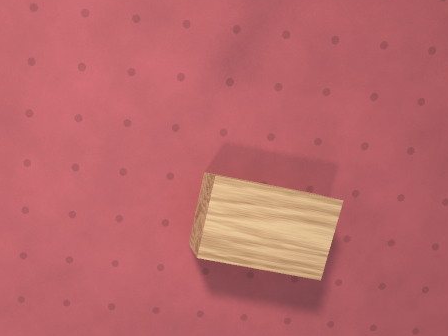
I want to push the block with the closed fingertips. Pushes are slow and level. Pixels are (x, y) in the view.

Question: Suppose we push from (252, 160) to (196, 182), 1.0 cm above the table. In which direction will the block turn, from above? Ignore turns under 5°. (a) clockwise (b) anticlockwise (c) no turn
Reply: b
